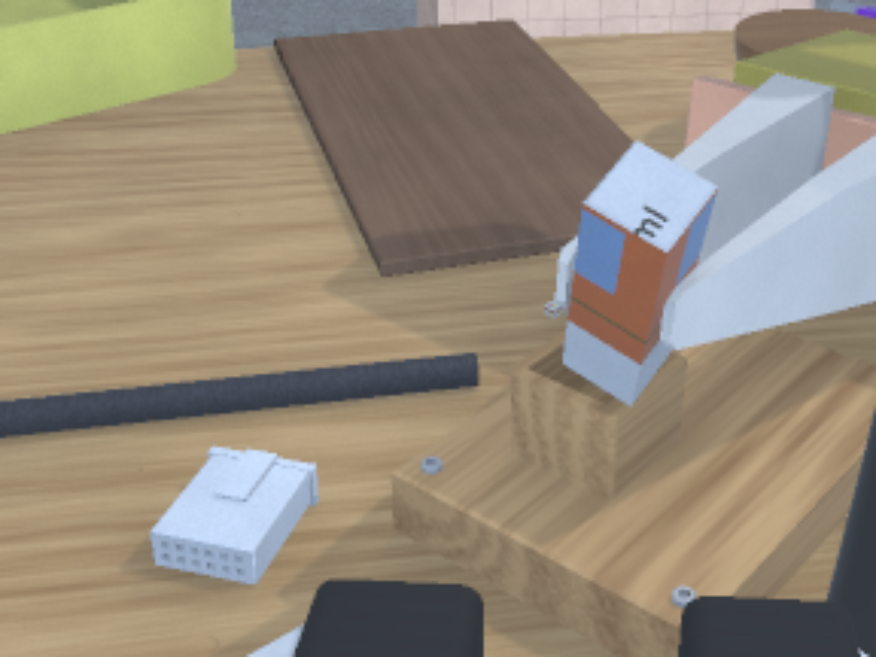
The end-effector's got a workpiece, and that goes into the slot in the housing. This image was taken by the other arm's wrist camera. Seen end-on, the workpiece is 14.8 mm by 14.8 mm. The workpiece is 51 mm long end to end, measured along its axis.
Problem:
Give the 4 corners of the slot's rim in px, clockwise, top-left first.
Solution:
[525, 368], [588, 325], [672, 360], [612, 406]

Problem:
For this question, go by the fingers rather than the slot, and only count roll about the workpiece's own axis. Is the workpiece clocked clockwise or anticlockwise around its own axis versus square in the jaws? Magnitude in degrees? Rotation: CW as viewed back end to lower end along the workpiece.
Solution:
0 degrees

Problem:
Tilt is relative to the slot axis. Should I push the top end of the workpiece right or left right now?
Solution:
Left

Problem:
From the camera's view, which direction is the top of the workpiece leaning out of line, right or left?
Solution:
Right

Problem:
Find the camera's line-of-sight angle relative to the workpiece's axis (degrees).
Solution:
29 degrees

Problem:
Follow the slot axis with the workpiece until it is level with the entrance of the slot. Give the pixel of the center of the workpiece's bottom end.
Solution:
[616, 397]

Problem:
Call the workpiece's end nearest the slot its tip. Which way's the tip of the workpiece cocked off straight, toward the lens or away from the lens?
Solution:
Away

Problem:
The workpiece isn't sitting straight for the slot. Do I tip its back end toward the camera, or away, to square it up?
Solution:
Away

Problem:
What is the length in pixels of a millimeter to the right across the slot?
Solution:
5.2

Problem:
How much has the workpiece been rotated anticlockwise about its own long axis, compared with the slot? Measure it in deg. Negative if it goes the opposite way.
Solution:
4

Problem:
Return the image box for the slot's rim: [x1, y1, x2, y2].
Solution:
[525, 325, 672, 406]

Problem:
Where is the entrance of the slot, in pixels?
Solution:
[599, 364]

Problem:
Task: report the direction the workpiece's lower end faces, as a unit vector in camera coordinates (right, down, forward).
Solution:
[-0.08, 0.55, 0.83]

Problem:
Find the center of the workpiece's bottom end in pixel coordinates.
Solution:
[618, 356]

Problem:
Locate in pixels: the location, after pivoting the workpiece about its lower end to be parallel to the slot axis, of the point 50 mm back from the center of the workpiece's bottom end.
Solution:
[632, 99]

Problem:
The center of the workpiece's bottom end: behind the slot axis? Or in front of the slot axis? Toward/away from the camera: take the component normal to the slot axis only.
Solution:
In front

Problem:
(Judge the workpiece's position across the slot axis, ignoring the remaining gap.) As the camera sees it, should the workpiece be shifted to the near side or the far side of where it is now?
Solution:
the far side

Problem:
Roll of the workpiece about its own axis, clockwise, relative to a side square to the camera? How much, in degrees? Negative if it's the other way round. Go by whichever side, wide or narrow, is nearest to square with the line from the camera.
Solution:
23
